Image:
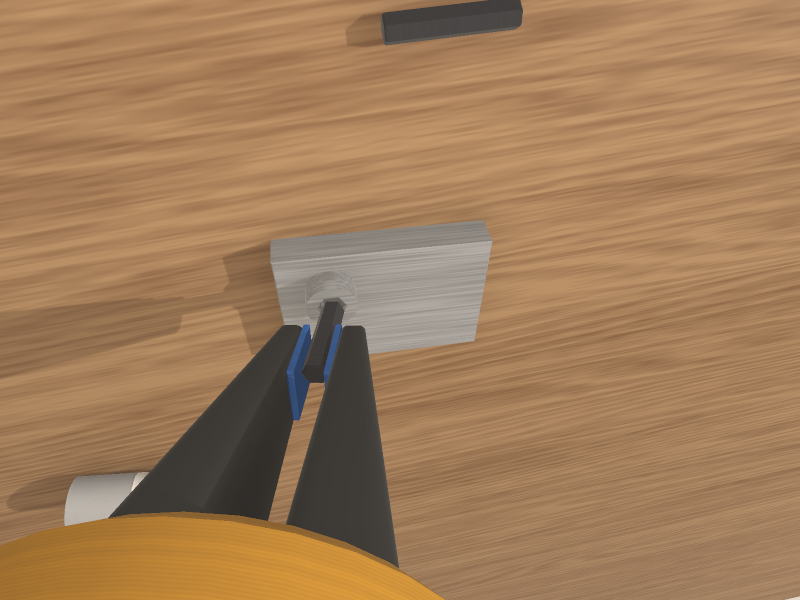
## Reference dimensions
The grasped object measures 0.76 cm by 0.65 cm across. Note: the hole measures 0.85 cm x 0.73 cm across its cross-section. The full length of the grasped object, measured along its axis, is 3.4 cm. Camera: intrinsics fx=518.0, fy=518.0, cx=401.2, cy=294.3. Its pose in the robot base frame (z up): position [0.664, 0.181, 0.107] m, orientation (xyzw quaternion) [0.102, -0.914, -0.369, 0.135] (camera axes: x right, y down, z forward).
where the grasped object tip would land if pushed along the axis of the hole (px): [332, 306]
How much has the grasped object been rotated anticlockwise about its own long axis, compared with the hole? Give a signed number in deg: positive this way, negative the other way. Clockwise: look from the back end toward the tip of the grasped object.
0
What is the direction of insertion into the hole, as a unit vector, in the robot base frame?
[0.00, 0.00, -1.00]
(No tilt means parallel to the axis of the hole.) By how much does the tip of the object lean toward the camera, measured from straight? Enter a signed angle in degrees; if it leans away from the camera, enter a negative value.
-18°
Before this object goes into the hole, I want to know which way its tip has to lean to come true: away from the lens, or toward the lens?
Toward the lens
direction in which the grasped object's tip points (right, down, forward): [0.02, -0.47, 0.88]
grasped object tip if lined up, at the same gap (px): [332, 310]
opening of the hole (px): [332, 307]
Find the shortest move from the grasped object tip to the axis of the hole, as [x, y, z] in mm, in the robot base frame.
[0.1, 0.3, 0.0]
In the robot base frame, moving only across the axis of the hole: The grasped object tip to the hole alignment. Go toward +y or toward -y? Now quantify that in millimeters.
+y, 0.3 mm
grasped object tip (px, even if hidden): [332, 309]
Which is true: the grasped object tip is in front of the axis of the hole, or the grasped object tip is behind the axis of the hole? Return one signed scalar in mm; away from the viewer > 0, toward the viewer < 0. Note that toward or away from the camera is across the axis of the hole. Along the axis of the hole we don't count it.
-0.3
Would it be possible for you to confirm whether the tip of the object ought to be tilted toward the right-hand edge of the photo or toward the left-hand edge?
It ought to be tilted toward the left-hand edge.
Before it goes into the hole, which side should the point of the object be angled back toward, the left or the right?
It should be angled back toward the left.
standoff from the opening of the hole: 1.3 mm
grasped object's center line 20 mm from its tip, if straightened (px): [338, 358]
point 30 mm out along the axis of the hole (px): [340, 383]
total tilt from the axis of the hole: 21 degrees
